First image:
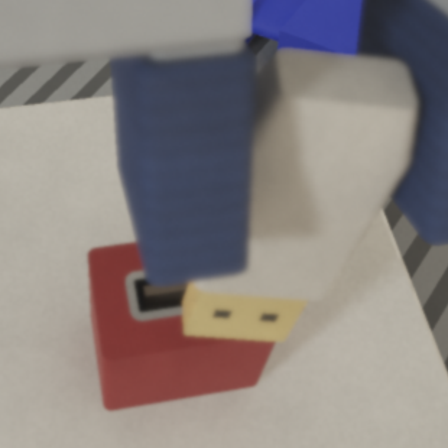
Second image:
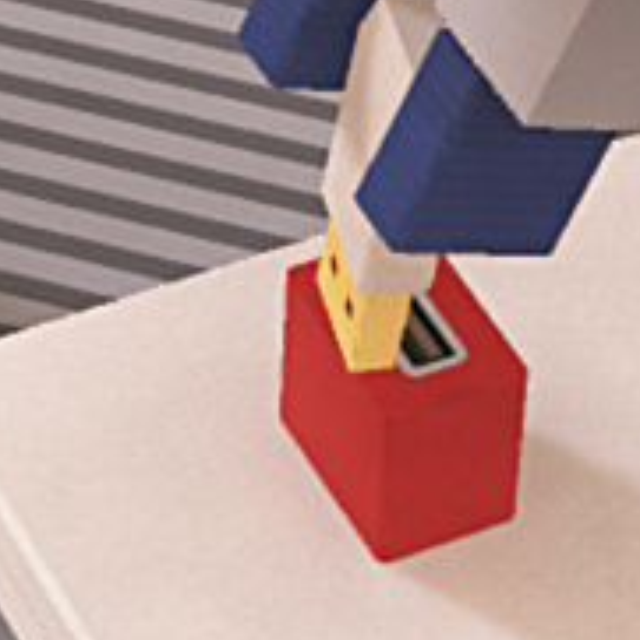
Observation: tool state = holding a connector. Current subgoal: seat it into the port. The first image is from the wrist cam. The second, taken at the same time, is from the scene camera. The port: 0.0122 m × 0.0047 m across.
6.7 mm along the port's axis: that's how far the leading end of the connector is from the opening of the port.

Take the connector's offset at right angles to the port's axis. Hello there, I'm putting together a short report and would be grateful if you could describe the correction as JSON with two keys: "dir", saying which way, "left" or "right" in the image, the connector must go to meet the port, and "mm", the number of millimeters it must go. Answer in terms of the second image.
{"dir": "right", "mm": 4.9}

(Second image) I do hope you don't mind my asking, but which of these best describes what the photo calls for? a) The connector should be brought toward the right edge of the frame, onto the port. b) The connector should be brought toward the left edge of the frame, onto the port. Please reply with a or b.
a

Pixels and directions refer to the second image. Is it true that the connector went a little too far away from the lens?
No

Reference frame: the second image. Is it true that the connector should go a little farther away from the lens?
Yes

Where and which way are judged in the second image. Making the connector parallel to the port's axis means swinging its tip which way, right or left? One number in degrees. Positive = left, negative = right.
-7

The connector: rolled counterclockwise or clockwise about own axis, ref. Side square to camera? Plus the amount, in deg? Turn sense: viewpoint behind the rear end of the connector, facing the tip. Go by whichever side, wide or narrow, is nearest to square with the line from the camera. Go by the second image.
counterclockwise, 26 deg

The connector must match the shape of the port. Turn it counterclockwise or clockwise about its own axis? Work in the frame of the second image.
counterclockwise

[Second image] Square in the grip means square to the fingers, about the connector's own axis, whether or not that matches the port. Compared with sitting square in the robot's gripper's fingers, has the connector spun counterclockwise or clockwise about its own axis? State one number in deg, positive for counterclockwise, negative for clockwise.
-11

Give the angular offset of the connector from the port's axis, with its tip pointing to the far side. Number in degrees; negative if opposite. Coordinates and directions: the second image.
+4
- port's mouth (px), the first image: (182, 289)
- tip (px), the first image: (233, 321)
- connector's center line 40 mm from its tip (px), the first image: (343, 85)
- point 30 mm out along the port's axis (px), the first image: (204, 159)
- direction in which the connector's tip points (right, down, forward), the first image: [-0.15, 0.65, 0.74]
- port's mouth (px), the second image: (406, 321)
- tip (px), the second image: (354, 322)
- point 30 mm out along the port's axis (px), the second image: (422, 94)
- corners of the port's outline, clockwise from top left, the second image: (356, 288), (399, 274), (457, 355), (413, 369)
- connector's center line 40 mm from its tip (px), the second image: (425, 36)
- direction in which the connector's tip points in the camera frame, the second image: [-0.16, 0.67, 0.73]
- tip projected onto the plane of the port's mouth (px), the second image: (351, 372)
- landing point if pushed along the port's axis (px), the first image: (226, 343)
